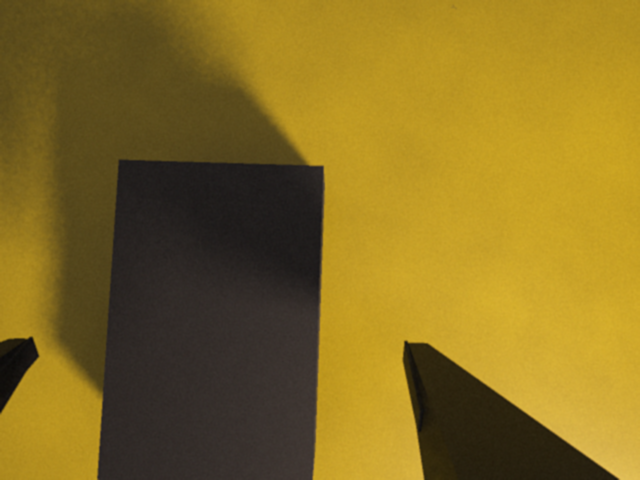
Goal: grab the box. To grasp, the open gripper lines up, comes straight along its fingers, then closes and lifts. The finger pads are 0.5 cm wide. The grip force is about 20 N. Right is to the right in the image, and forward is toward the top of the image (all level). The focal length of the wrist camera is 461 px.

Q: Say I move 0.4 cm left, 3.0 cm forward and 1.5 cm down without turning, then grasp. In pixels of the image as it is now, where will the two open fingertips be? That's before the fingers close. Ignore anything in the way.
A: (62, 217) and (374, 219)

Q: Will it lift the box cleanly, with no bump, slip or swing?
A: Yes.
